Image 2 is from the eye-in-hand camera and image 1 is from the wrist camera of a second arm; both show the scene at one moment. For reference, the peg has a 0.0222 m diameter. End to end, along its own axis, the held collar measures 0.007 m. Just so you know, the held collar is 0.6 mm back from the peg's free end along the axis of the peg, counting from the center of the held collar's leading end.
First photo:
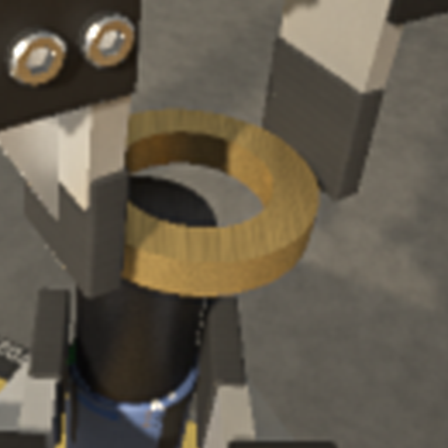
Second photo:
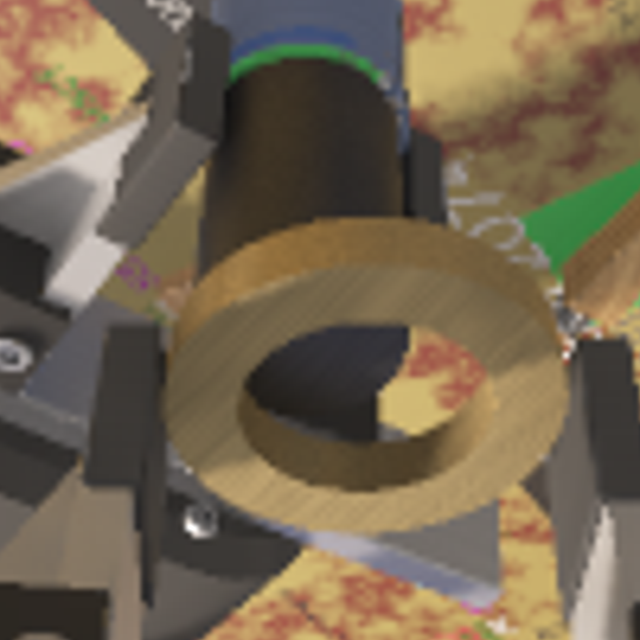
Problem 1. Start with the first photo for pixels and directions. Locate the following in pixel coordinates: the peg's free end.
(147, 218)

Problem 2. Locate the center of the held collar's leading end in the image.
(189, 209)

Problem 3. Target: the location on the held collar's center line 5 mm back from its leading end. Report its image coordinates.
(192, 184)

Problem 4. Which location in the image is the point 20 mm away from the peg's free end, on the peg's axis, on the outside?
(156, 111)

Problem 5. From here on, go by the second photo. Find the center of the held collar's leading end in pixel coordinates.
(364, 363)

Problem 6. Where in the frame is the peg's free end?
(298, 344)

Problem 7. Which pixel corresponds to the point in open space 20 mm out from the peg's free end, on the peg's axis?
(292, 503)

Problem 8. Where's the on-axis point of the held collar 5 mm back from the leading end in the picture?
(365, 399)

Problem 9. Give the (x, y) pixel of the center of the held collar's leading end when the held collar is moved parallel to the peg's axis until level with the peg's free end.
(364, 358)

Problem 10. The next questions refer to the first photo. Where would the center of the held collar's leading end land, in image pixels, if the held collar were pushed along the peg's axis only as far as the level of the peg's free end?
(188, 212)

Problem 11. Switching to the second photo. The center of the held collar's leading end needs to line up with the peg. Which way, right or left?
Left

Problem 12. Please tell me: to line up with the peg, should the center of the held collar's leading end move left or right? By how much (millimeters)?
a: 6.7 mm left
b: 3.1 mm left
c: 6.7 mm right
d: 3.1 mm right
a

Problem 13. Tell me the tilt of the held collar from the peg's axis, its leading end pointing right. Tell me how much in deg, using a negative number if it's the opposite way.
-1.3

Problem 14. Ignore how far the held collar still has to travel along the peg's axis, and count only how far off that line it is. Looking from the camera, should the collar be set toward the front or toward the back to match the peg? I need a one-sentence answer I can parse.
It should be set toward the front.

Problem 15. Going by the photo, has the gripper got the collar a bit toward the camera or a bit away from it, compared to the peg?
A bit away from the camera, 2.0 mm.

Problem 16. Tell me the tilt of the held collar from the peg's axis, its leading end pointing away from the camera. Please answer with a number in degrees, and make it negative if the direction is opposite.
+0.7
